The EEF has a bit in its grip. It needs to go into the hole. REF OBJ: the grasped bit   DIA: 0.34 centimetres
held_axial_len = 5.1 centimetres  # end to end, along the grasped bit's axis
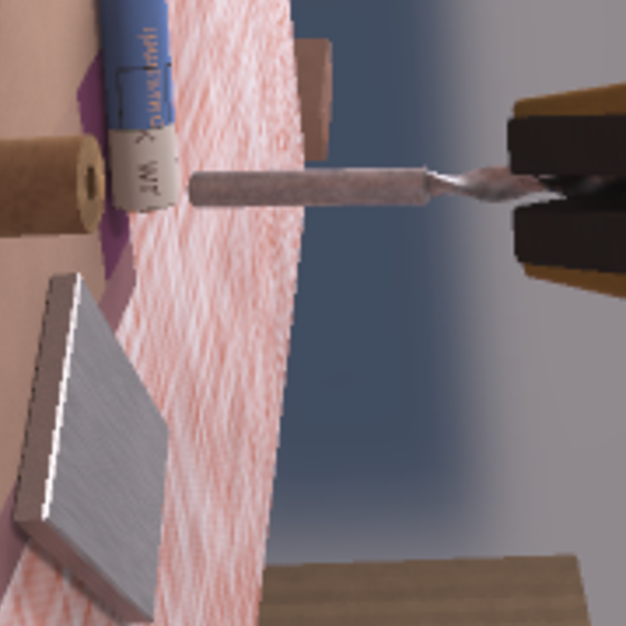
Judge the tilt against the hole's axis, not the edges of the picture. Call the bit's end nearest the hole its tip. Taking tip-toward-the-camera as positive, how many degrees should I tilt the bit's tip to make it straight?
4.9 degrees
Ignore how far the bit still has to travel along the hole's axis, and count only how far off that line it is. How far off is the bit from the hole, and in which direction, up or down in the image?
1 mm down
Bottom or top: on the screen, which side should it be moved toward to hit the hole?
top
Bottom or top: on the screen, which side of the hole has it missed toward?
bottom
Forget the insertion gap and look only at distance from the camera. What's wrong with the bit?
Too close to the camera.
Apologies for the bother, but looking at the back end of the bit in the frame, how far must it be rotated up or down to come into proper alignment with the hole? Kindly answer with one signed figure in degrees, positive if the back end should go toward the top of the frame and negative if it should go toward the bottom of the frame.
+1.6°
